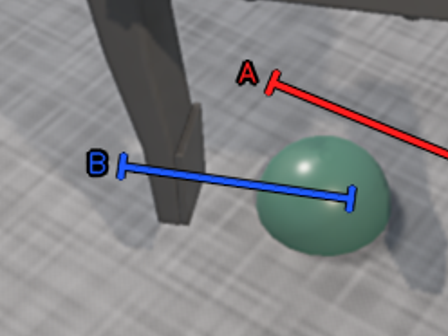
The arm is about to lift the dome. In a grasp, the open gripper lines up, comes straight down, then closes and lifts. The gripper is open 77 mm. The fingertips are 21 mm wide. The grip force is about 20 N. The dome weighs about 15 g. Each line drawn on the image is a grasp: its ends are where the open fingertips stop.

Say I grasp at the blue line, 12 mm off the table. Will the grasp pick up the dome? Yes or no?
No
